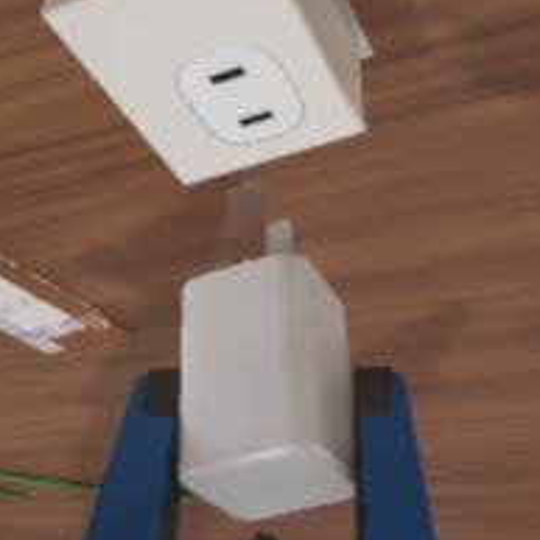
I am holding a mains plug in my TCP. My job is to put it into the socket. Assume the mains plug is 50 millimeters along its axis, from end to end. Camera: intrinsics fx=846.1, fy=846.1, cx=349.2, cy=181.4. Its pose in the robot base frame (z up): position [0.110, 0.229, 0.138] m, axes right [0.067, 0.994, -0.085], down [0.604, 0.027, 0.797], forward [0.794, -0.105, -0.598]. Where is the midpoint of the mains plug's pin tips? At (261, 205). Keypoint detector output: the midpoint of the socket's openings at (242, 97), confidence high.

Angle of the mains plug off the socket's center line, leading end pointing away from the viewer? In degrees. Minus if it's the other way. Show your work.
If it were straight, the mains plug would be seen about 52° from end-on
It's seen about 53° from end-on
Its rear end leans 53 - 52 = 1° away from the viewer, so its leading end points toward the viewer
=> -1

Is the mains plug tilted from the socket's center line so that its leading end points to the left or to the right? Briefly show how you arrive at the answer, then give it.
Leading end at (261, 205)
50 mm back along its center line: (275, 487)
If it were straight, that would be at (257, 486)
The difference has a component of 18.0 px to the right
At about 7.18 px/mm, that's 18.0 / 7.18 = 2.5 mm
Its rear end leans asin(2.5 / 50) = 3° that way, so its leading end points to the left
=> Left

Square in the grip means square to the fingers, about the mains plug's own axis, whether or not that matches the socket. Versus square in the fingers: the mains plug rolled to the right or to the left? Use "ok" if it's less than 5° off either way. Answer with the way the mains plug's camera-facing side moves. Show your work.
Across its leading end, its midline runs from (244, 210) to (277, 200)
Square in the fingers, that would run from (243, 206) to (278, 203)
So it's rolled about 21° to the left
=> Left

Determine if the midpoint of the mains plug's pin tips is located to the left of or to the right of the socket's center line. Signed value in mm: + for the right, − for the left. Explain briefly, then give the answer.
Leading end at (261, 205), socket at (242, 97)
Gap along the axis ≈ 25.3 mm
Pushed straight in, it lands at (262, 104)
Its miss has a component of 20.4 px to the right
Scale that way ≈ 5.15 px/mm
Offset = 20.4 / 5.15 = 4.0 mm
=> 4.0

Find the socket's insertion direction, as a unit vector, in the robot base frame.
[0.04, -0.14, -0.99]

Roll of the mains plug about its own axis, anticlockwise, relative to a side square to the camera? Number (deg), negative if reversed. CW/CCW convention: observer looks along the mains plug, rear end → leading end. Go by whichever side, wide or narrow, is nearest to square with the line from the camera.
23

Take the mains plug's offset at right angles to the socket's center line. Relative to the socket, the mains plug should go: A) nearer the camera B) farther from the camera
A

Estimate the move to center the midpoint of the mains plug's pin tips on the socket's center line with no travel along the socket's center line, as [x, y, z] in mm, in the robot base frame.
[-2.3, -3.6, 0.4]

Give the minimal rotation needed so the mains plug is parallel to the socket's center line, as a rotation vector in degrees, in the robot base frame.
[3, -1, 0]

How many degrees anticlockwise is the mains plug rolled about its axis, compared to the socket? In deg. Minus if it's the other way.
-1

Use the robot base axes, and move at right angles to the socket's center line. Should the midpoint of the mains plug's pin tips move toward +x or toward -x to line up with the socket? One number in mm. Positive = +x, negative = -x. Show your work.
Move to the right ≈ -4.0 mm, along [0.17, 0.98, -0.14]
Move away from the viewer ≈ -1.6 mm, along [0.98, -0.17, 0.07]
x: -4.0 × 0.17 + -1.6 × 0.98 = -2.2 mm
=> -2.2

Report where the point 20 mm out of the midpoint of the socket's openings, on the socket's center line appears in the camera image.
(239, 176)

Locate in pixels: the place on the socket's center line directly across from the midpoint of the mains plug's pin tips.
(238, 199)
